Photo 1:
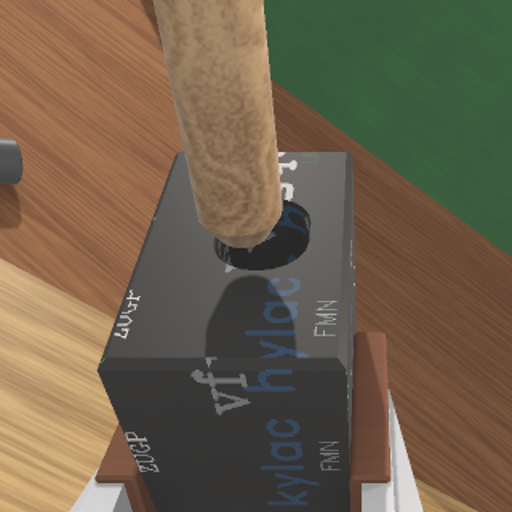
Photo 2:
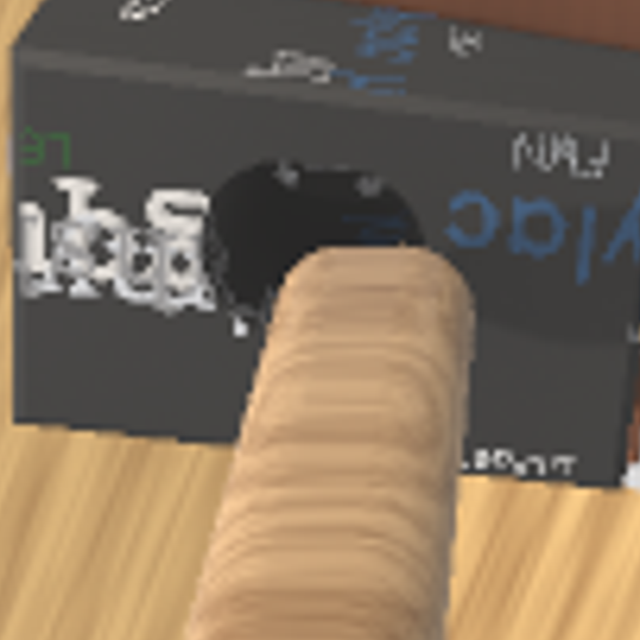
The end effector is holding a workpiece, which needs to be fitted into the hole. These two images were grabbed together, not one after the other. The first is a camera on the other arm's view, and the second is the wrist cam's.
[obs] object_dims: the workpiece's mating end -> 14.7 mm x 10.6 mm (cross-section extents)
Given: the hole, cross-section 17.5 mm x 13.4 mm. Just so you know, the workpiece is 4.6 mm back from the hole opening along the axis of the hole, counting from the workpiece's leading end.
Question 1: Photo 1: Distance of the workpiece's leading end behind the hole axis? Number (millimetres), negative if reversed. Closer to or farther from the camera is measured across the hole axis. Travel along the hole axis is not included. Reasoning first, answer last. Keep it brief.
Photo 1: leading end at x=243, y=227, hole at x=263, y=232
Photo 2: leading end at x=378, y=299, hole at x=313, y=252
Let g be the gap along the axis, d the offset away from photo 1's camera, and s the offset to the right in photo 1
s ≈ -2.5 mm
In photo 1 it looks 0.8 mm out along the axis: 0.82 g + 0.57 d + 0.01 s = 0.8
In photo 2 it looks 5.7 mm across the axis (right is positive): -0.92 d - 0.4 s = 5.7
Solving: g = 4.6 mm, d = -5.1 mm
=> -5.1
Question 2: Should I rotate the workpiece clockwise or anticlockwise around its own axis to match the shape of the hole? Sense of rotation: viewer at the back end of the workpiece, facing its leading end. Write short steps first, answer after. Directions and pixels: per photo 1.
Across its leading end, its midline runs from x=219, y=229 to x=268, y=225
Matched to the hole, that would run from x=219, y=227 to x=268, y=227
So it's rolled about 7° anticlockwise
=> Clockwise
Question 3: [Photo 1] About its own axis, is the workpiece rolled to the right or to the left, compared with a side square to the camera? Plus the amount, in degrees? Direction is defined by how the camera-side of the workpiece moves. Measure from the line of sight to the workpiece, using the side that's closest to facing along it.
Left, 5 degrees
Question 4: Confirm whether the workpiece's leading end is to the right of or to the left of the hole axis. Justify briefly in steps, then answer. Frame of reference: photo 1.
Leading end at x=243, y=227, hole at x=263, y=232
Gap along the axis ≈ 4.6 mm
Pushed straight in, it lands at x=248, y=255
Its miss has a component of 17.9 px to the left
Scale that way ≈ 7.23 px/mm
Offset = 17.9 / 7.23 = 2.5 mm
=> Left
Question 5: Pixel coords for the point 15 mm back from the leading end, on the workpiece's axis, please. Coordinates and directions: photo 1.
x=227, y=119
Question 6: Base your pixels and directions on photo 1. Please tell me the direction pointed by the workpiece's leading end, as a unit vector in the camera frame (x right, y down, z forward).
[-0.01, 0.66, 0.75]
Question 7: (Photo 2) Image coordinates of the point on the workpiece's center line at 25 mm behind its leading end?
x=357, y=418
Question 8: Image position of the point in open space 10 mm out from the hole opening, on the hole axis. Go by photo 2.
x=300, y=296
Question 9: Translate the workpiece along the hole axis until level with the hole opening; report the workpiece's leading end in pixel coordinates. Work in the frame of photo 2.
x=383, y=279
